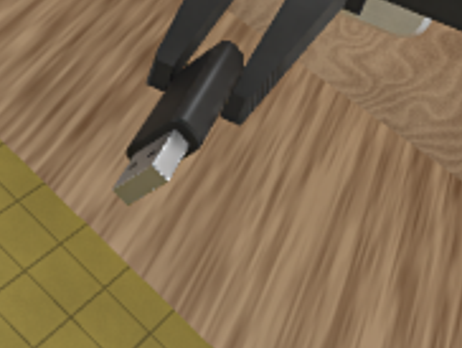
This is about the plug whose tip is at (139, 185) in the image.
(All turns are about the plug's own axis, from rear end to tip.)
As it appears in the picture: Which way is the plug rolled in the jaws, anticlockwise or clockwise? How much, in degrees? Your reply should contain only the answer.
29° clockwise

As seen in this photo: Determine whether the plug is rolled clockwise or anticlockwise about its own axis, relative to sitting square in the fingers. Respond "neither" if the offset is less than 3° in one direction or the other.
Clockwise

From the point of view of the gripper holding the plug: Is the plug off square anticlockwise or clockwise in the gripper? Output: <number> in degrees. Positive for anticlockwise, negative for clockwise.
+29

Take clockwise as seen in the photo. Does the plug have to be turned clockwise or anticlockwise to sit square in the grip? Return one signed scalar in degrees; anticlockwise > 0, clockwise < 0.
+29
